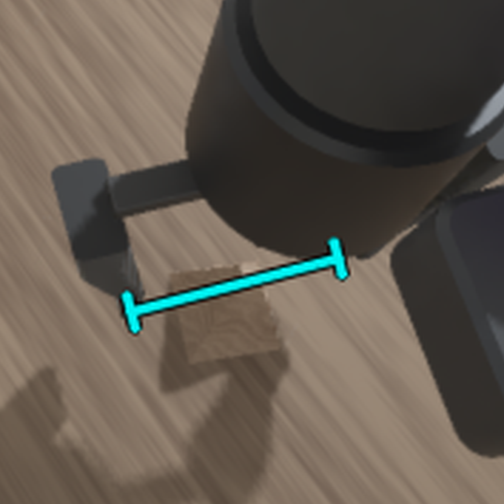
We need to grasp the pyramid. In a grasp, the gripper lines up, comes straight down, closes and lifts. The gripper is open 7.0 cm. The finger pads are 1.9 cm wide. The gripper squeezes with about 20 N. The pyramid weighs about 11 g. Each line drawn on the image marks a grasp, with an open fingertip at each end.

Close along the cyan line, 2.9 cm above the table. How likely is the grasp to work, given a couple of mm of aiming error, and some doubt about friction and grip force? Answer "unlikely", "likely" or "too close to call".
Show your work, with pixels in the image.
Open fingertips: (131, 312) and (338, 258)
Way in: clear.
The fingers overlap it by 1.6 cm from their tips.
Width at the pads: 1.5 cm
Once gripped, the pads press on it about 15° from head-on.
Weight: about 11 g
Center of mass: (231, 300), 0.0 cm horizontally from the middle of where it's gripped
The pads can hold that.
Answer: likely
